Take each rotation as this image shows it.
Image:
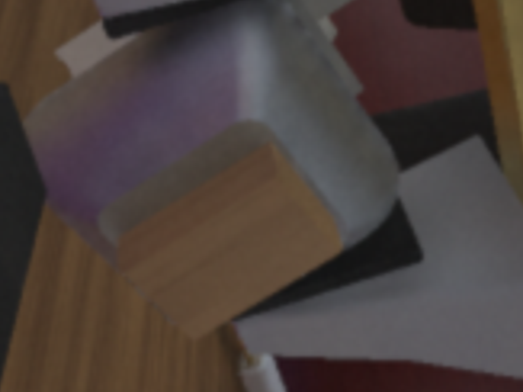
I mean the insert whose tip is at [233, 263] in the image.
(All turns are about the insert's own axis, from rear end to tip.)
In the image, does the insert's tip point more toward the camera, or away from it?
Toward
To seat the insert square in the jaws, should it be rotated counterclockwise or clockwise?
Clockwise
